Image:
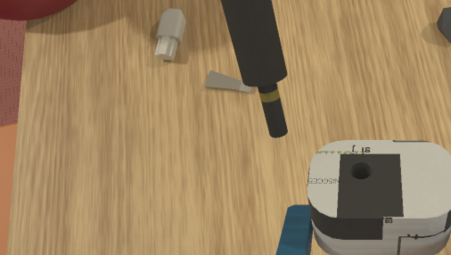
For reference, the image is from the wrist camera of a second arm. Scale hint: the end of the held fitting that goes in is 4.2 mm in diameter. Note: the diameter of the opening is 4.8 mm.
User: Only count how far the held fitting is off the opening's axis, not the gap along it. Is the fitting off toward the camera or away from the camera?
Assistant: away from the camera
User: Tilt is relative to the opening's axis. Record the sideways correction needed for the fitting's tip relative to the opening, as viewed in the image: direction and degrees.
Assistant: Left, 4°
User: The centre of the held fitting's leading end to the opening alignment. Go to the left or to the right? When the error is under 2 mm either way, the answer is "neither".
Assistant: Right
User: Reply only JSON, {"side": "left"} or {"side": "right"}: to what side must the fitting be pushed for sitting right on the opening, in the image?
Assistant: {"side": "right"}
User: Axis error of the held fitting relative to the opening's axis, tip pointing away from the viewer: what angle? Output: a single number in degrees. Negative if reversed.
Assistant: -19
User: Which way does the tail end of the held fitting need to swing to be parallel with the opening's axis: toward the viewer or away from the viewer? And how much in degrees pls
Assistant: Toward, 19°
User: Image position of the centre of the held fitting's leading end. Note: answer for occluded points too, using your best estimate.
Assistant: [278, 133]
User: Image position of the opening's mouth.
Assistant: [361, 169]
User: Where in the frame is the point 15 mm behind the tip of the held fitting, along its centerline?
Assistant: [264, 72]
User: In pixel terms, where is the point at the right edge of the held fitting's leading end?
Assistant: [288, 131]
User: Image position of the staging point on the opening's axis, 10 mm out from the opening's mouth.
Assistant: [360, 140]
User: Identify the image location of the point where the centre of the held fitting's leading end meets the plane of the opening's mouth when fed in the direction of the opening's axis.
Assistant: [281, 144]
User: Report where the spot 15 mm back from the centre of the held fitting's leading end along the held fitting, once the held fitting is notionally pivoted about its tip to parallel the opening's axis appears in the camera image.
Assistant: [268, 84]
